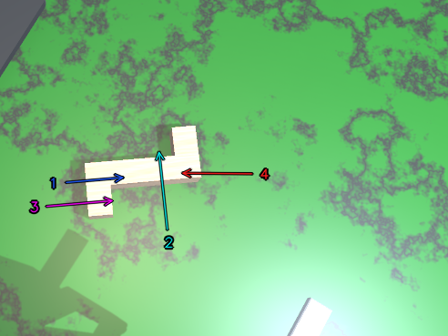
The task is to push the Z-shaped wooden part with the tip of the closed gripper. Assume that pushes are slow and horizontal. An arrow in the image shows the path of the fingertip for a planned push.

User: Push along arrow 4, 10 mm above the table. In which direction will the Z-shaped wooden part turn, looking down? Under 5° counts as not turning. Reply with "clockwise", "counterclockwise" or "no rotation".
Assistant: no rotation
